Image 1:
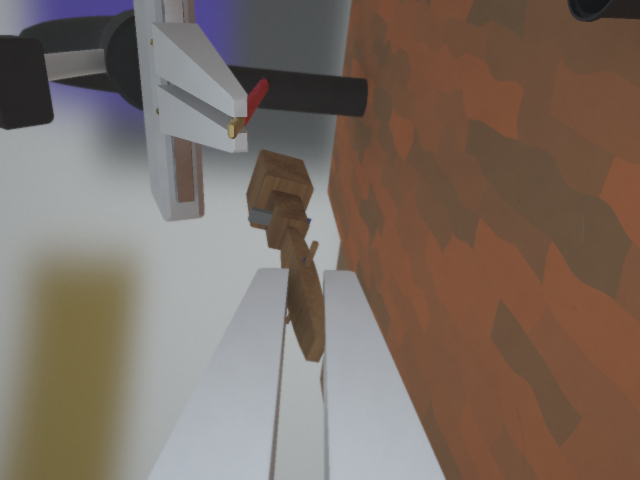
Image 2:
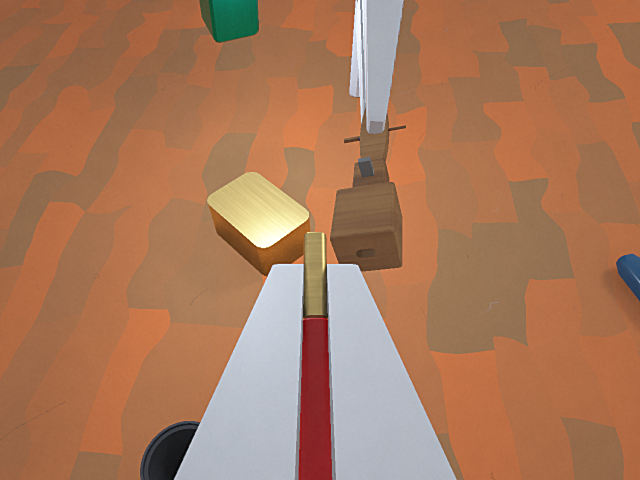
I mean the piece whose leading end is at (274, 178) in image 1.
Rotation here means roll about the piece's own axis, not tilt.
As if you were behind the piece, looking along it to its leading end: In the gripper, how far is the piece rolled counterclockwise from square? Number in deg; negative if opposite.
-18

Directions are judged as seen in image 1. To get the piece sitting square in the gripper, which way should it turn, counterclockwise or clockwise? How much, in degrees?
18° counterclockwise

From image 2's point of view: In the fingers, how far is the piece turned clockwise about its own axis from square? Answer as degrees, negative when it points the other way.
-18
